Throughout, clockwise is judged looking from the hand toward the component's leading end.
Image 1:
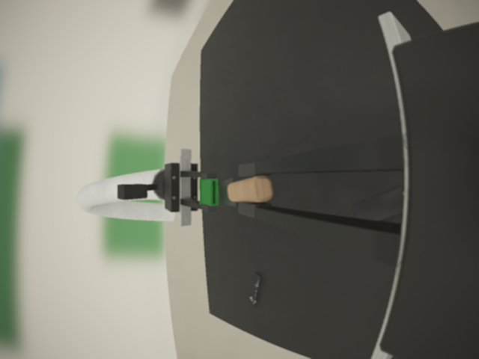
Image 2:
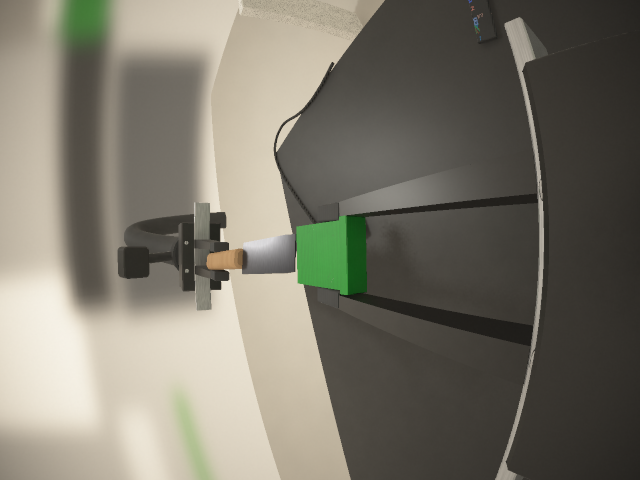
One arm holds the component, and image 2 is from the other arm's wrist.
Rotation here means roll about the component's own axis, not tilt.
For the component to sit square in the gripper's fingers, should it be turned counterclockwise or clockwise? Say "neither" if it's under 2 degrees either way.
Clockwise
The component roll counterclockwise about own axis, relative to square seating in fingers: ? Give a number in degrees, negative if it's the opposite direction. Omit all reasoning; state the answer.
6.8
